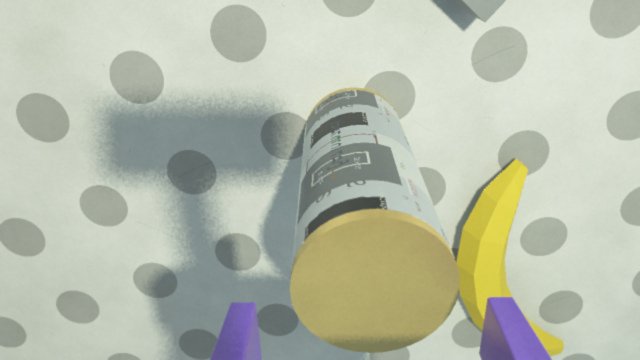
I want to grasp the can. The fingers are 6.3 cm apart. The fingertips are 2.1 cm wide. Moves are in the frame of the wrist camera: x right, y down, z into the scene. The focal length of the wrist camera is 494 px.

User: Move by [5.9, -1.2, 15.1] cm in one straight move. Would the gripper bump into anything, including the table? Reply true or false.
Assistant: true

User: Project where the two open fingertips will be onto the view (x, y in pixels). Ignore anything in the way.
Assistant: [390, 233] and [498, 230]

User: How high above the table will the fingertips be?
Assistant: 1.1 cm
